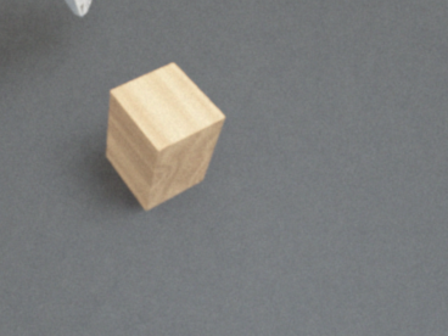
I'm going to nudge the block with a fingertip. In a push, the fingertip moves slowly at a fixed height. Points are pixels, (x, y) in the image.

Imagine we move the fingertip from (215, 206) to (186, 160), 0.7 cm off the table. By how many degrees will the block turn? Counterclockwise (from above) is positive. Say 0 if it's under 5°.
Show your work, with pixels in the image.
In the image, it goes mostly up.
The center of mass is at (159, 138). Projected to the push's height, it's at (155, 161).
The push's line passes right of the center of mass.
Pushing up, right of the center of mass, turns it counterclockwise.
Answer: 27
